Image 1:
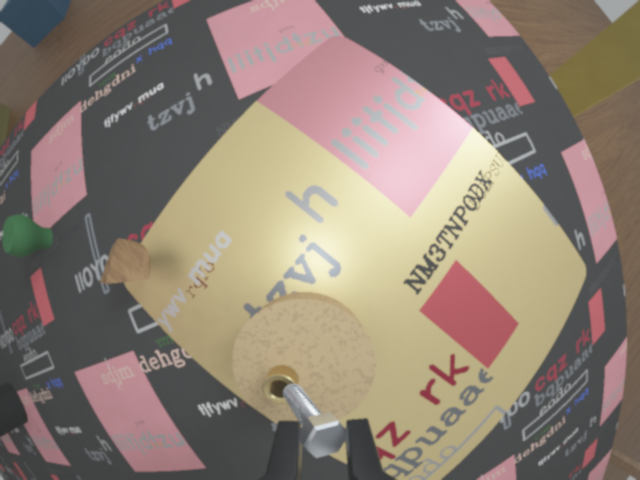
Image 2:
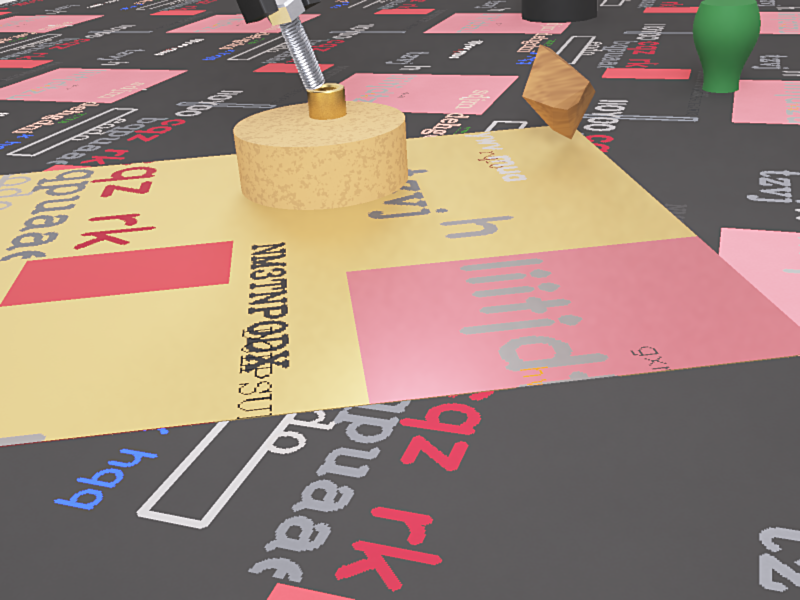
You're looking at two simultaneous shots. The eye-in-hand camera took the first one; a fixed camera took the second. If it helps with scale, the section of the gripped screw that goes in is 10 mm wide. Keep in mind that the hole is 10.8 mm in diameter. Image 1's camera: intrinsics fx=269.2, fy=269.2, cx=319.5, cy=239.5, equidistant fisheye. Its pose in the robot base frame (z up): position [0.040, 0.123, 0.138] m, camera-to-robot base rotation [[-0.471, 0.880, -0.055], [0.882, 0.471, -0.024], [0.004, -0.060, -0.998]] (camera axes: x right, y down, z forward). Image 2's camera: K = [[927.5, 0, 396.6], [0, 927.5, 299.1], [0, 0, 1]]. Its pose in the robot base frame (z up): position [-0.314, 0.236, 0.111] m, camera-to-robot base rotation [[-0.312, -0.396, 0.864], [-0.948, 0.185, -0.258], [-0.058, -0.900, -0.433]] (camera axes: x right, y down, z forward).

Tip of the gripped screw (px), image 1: x=292, y=391
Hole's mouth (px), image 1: x=279, y=390
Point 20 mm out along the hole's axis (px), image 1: x=273, y=410
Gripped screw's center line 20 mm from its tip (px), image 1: x=305, y=411
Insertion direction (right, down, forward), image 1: [0.00, 0.06, 1.00]
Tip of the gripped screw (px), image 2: x=315, y=84
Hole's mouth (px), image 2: x=325, y=87
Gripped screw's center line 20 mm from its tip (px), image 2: x=299, y=46
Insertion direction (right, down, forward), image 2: [0.06, 0.90, 0.43]
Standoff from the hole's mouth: 3 mm
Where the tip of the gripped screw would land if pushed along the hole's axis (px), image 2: x=315, y=90
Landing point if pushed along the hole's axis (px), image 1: x=292, y=389

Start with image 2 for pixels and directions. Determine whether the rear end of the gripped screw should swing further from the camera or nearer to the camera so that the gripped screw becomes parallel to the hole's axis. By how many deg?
15 degrees further

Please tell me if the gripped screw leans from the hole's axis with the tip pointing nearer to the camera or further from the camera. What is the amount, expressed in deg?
15 degrees further

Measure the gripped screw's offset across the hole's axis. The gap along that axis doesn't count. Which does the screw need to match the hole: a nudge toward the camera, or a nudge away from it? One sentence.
It needs a nudge away from the camera.

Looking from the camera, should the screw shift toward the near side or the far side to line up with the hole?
Far side

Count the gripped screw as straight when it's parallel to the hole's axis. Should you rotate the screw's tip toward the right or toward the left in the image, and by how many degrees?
Toward the left, 16°

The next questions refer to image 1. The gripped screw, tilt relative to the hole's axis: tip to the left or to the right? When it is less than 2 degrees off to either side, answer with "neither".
Left

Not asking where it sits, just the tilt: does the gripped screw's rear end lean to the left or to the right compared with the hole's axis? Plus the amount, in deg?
21 degrees right
